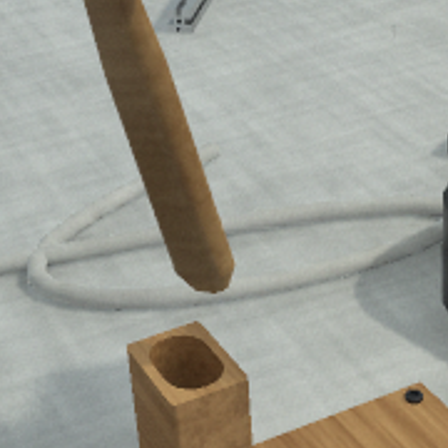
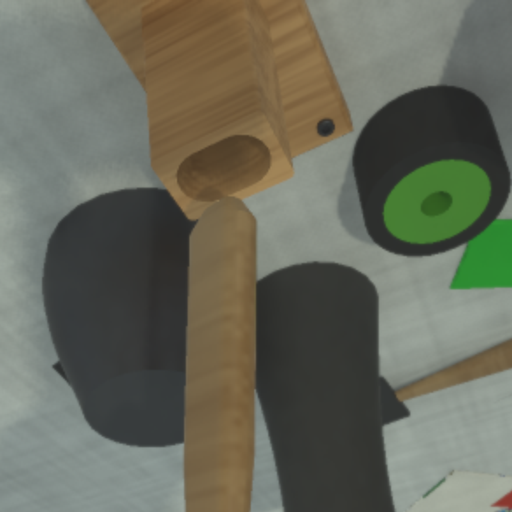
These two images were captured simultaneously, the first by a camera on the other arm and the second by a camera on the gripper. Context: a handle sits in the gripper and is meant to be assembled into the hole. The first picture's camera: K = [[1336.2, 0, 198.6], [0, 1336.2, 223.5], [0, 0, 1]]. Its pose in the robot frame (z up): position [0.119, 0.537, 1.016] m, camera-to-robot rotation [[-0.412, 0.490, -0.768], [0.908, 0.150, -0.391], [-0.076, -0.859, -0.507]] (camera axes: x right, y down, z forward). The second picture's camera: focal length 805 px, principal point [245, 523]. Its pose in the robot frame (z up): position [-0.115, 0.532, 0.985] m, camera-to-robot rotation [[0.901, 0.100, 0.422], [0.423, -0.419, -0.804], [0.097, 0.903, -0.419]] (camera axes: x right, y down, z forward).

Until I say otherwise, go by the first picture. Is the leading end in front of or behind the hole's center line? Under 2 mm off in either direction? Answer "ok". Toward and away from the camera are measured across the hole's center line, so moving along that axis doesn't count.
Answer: ok

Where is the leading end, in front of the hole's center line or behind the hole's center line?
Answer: behind

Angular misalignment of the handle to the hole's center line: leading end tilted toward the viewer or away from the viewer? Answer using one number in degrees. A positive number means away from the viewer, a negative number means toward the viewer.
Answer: -7

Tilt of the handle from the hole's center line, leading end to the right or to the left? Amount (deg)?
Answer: right, 13 degrees

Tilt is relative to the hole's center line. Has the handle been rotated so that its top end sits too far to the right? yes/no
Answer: no

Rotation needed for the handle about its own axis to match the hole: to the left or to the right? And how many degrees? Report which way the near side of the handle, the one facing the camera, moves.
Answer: left, 23 degrees

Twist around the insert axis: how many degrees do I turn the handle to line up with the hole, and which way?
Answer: 23°, clockwise

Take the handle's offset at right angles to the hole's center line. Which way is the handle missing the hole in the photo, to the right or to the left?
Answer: It's missing it to the right.

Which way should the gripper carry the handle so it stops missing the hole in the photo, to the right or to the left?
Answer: It should carry it to the left.
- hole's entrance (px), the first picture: [185, 361]
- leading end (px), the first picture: [211, 286]
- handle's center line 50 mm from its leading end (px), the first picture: [124, 36]
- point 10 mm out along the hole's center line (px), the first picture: [181, 318]
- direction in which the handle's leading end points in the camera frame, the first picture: [0.30, 0.87, 0.39]
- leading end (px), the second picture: [223, 208]
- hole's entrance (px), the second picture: [223, 169]
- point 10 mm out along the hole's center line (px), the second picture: [228, 210]
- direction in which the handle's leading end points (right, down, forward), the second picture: [0.01, -0.98, 0.21]
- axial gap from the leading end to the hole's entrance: 15.9 mm
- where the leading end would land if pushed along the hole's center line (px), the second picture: [215, 142]
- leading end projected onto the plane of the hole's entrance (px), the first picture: [217, 355]
